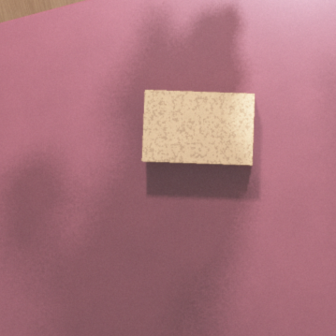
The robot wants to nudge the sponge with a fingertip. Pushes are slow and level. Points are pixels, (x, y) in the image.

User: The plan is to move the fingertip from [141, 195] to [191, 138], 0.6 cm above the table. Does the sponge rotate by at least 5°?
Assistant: Yes
